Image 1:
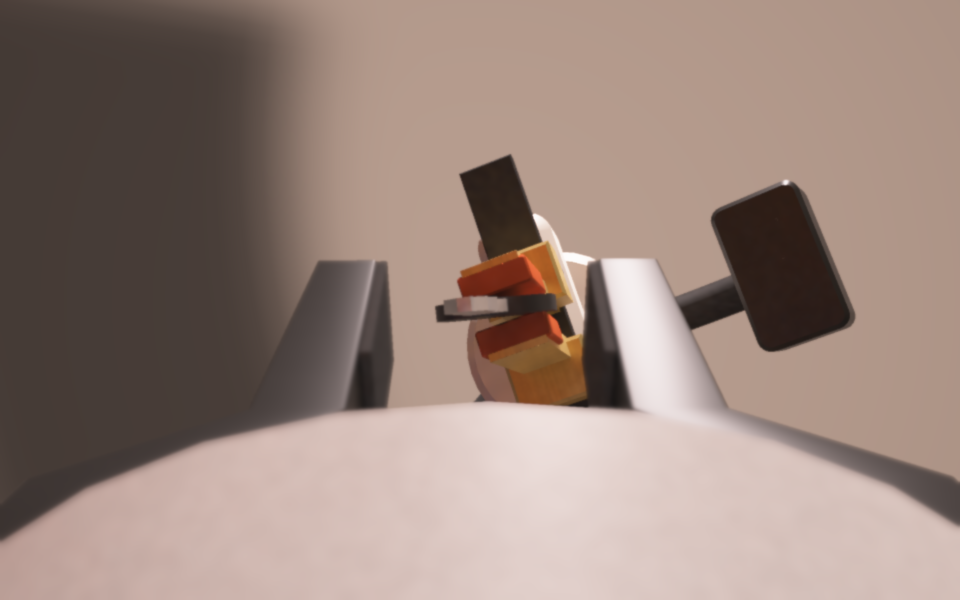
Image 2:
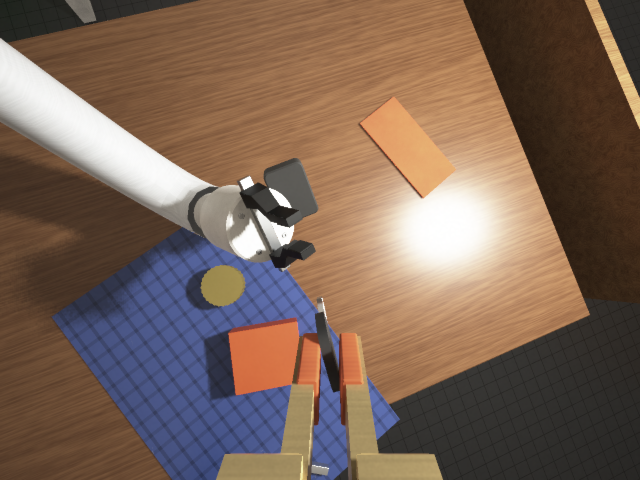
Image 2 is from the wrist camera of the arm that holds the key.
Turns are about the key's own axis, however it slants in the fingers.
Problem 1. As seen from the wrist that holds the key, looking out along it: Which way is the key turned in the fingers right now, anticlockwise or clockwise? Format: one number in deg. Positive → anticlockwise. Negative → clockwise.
+14
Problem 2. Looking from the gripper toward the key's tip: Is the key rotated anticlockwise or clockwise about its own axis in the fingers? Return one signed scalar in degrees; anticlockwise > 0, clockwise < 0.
+14
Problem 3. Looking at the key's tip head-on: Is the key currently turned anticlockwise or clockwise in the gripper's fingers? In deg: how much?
clockwise, 14 degrees
